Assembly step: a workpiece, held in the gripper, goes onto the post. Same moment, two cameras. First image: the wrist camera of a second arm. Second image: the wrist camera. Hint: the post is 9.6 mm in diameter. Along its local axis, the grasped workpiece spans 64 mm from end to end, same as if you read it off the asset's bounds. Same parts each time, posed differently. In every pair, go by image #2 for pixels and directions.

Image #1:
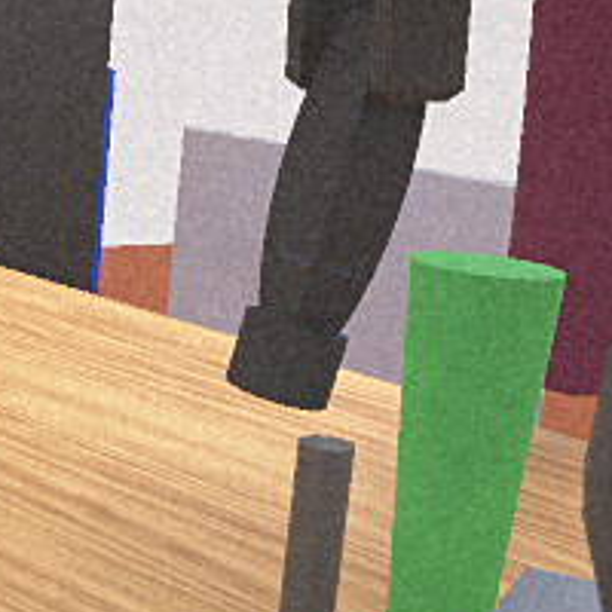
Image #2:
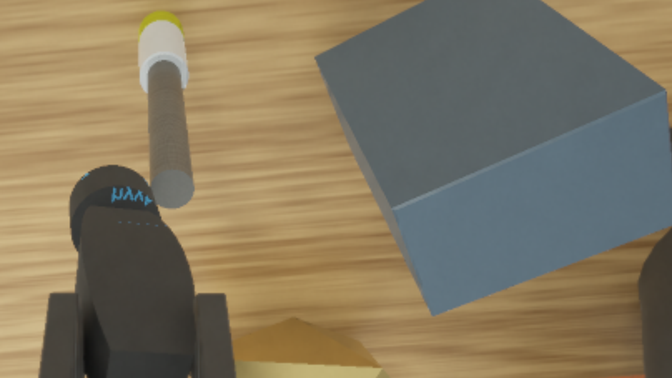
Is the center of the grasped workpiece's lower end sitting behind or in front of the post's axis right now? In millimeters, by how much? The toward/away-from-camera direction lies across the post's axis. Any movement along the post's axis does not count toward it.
1 mm behind

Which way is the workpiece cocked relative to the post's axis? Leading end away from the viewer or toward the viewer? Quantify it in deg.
9.0° away

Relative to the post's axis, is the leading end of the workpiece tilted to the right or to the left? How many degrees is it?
6.2° left

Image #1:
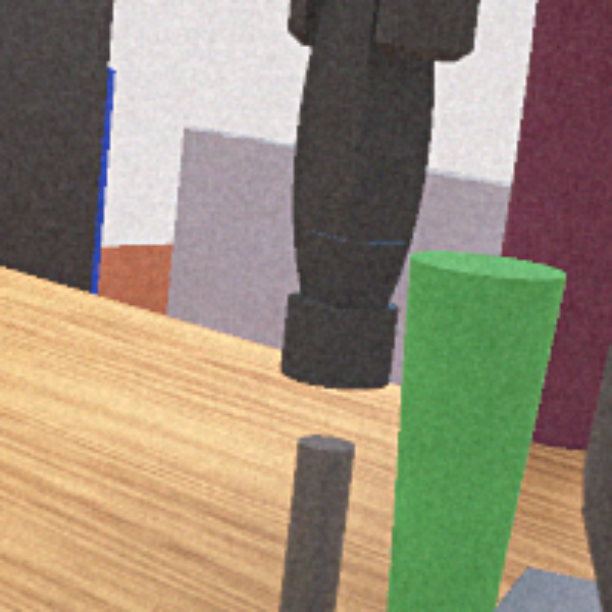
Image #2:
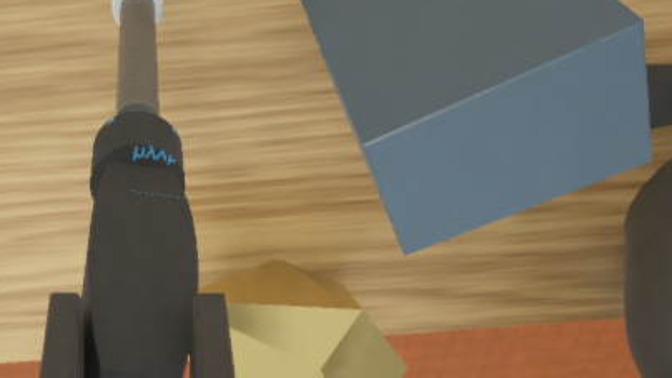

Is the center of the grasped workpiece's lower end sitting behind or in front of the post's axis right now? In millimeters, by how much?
0 mm

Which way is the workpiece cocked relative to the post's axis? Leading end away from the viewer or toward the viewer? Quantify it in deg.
0.0°

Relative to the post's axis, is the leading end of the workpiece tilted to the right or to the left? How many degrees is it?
0.0°

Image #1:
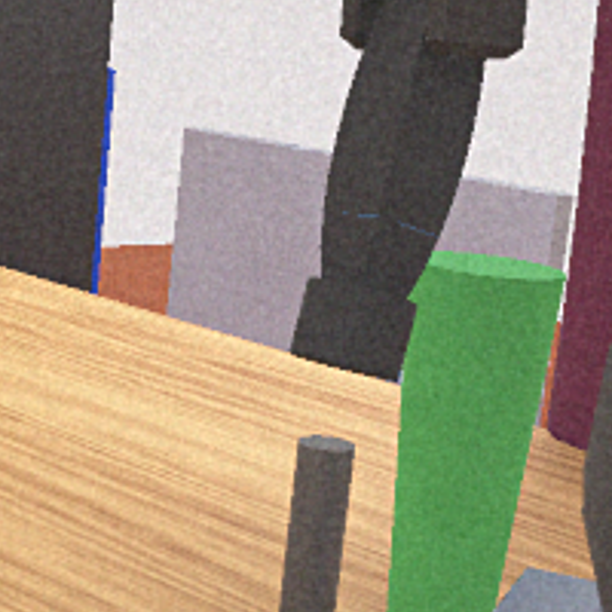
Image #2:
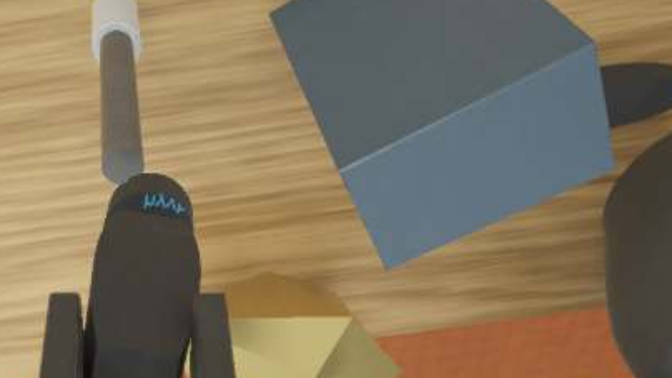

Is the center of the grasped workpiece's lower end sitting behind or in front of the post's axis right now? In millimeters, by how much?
3 mm behind

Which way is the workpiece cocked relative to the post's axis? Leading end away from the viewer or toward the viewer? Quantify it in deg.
15.3° away

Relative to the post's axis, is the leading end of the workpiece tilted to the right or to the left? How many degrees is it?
4.3° right
